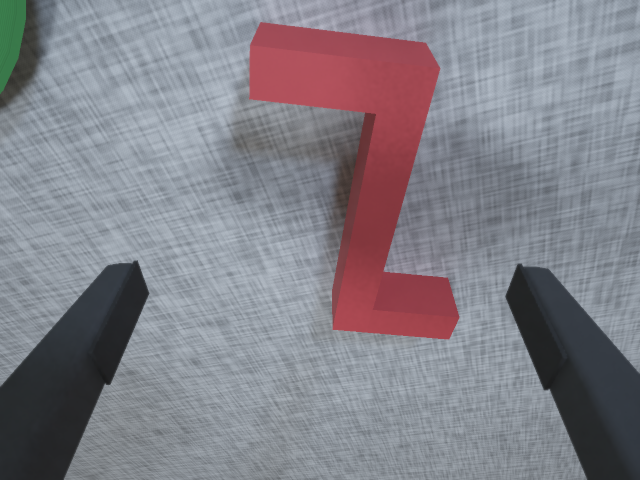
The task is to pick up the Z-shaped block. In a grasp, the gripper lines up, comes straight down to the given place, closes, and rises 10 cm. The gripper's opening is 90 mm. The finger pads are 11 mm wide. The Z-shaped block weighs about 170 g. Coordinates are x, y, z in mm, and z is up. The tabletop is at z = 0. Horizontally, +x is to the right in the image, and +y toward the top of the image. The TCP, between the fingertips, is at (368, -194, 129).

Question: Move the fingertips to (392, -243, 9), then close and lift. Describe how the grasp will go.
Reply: It's held firmly, and lifts cleanly.

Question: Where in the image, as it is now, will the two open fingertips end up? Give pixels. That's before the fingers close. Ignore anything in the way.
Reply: (285, 184) and (458, 185)
